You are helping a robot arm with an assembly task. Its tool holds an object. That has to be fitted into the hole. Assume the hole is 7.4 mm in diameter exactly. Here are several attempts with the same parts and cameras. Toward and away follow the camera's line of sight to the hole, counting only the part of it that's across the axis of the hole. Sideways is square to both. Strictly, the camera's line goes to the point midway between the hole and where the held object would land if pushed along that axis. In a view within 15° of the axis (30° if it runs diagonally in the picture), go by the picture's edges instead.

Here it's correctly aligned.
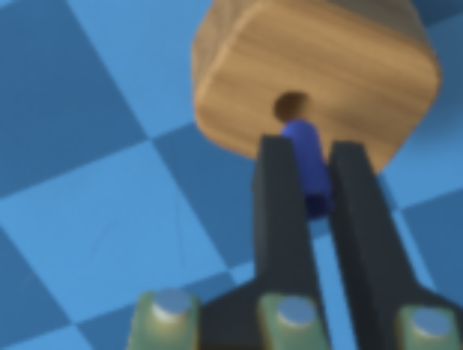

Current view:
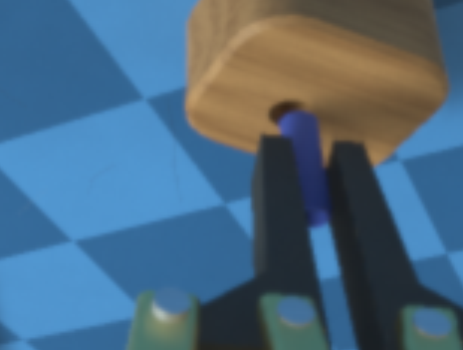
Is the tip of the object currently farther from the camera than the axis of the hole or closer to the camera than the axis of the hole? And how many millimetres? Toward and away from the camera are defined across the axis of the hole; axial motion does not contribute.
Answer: Farther, 0.4 mm
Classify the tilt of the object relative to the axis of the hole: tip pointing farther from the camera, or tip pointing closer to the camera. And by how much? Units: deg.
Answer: Closer, 1°

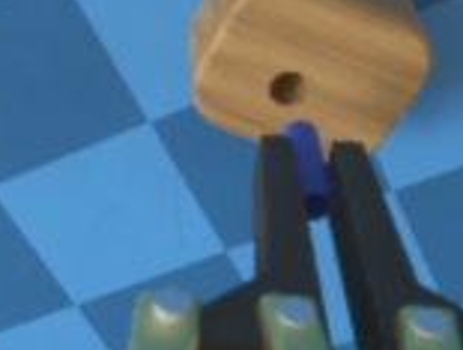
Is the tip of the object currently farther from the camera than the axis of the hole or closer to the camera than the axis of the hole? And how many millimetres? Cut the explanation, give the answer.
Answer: Closer, 0.1 mm
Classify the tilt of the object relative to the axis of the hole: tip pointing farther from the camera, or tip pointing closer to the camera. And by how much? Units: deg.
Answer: 0°

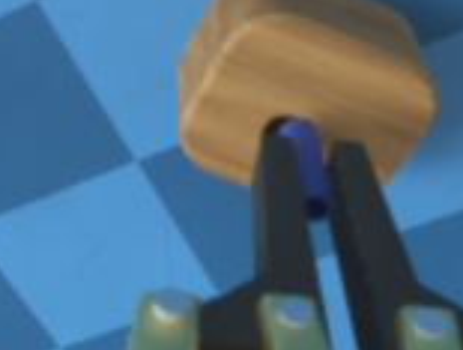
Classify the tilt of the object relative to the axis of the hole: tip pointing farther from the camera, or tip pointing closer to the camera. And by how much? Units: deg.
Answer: Closer, 4°

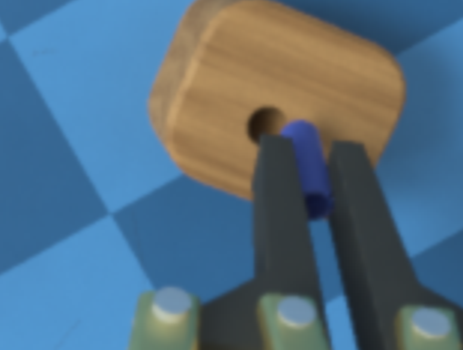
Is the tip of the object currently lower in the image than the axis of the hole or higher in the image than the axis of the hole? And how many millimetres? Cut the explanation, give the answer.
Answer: Lower, 0.7 mm
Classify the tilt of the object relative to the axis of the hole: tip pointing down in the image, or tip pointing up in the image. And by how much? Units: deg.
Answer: Up, 20°

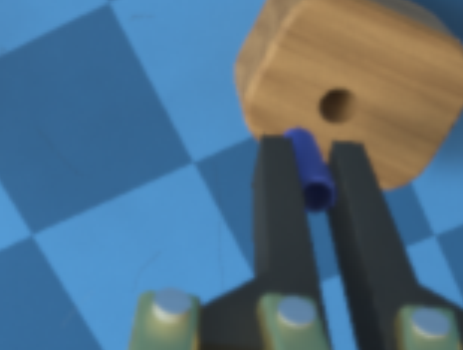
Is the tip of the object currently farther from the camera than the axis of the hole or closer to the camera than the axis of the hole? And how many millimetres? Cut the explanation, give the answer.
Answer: Closer, 4.9 mm
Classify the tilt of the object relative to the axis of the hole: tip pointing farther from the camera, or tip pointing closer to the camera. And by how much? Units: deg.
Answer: 0°

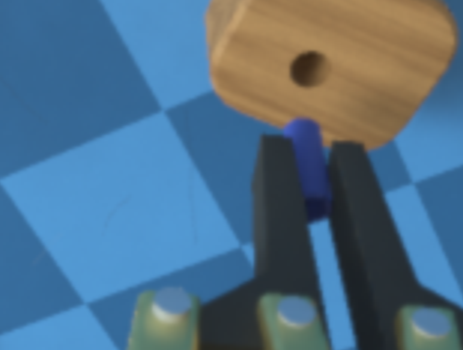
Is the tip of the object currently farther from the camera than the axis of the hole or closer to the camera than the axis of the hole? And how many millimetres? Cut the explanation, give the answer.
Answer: Farther, 4.3 mm
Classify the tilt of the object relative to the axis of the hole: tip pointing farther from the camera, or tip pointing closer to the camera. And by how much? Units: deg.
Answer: Closer, 5°

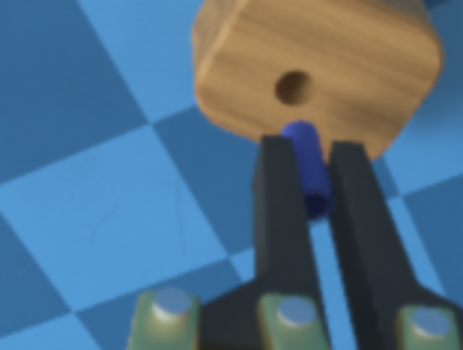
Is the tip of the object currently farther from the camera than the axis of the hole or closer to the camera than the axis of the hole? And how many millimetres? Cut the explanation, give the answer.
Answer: Farther, 3.3 mm
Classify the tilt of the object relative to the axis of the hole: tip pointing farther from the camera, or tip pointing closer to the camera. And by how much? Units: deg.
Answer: 0°
